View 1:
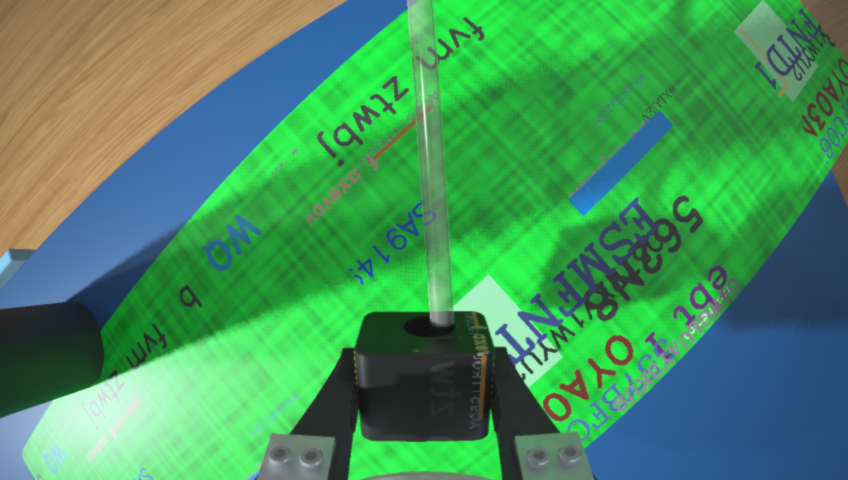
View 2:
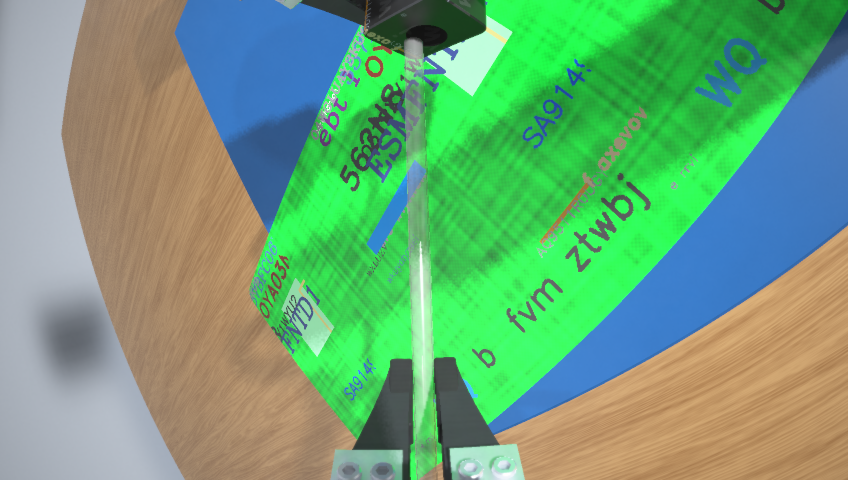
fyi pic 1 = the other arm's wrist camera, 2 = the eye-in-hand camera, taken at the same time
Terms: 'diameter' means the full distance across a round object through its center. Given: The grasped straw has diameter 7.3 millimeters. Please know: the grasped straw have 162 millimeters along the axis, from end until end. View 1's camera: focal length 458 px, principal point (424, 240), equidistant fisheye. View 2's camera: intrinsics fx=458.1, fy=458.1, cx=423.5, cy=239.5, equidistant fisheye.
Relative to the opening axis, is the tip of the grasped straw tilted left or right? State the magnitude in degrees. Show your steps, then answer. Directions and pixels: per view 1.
Tip at (442, 322)
50 mm back along its center line: (431, 158)
If it were straight, that would be at (443, 157)
The difference has a component of 11.6 px left
At about 3.54 px/mm, that's 11.6 / 3.54 = 3.3 mm
Its rear end leans asin(3.3 / 50) = 4° that way, so its tip points right
So: Right, 4°
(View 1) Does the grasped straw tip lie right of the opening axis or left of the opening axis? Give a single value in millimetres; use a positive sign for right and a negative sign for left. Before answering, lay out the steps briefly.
Tip at (442, 322), opening at (429, 326)
Gap along the axis ≈ 2.9 mm
Pushed straight in, it lands at (442, 330)
Its miss has a component of 13.0 px right
Scale that way ≈ 3.19 px/mm
Offset = 13.0 / 3.19 = 4.1 mm
So: 4.1
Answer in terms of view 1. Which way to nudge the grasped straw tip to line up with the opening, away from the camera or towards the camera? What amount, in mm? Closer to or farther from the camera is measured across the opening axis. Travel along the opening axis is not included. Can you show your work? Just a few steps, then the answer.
View 1: tip at (442, 322), opening at (429, 326)
View 2: tip at (413, 42), opening at (426, 36)
Let g be the gap along the axis, d the offset away from view 1's camera, and s the offset to the right in view 1
s ≈ 4.1 mm
In view 1 it looks 1.3 mm out along the axis: 0.91 g + 0.42 d - 0.01 s = 1.3
In view 2 it looks -5.1 mm across the axis (right is positive): 0.67 d - 0.74 s = -5.1
Solving: g = 2.9 mm, d = -3.1 mm
So: Away, 3.1 mm
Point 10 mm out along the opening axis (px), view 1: (429, 297)
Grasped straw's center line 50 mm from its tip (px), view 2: (416, 161)
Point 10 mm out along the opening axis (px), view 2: (426, 57)
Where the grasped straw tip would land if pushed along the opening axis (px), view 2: (413, 36)
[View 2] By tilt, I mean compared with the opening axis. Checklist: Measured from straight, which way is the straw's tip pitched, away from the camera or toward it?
The tip is pitched 2° away from the camera.
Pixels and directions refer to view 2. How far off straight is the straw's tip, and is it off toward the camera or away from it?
2°, away from the camera
